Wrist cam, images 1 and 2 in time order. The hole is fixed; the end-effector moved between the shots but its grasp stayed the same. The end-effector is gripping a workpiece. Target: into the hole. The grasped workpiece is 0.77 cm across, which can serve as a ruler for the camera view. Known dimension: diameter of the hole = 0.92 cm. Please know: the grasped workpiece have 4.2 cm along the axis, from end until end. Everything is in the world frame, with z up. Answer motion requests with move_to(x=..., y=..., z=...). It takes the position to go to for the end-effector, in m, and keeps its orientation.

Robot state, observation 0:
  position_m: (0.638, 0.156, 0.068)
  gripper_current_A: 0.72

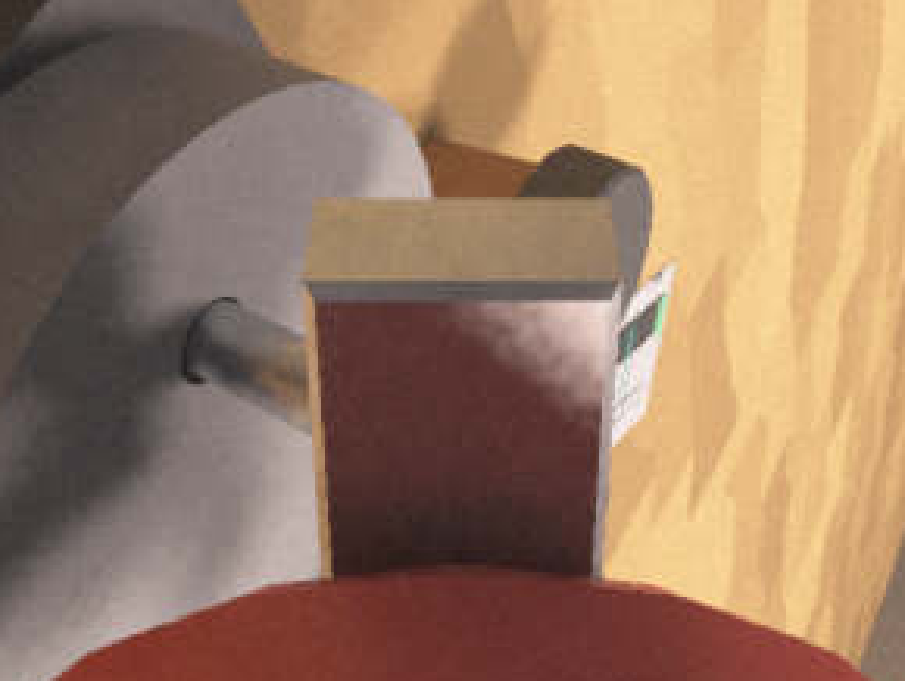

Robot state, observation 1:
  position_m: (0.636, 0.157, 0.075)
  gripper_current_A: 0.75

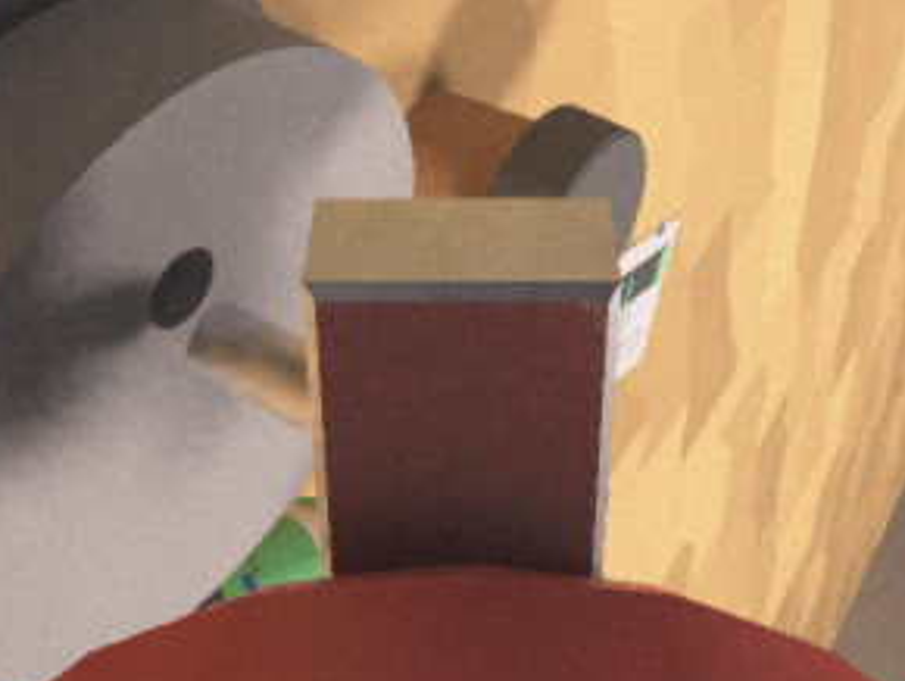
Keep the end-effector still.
move_to(x=0.636, y=0.157, z=0.075)
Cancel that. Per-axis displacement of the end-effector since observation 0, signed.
(-0.002, 0.001, 0.007)
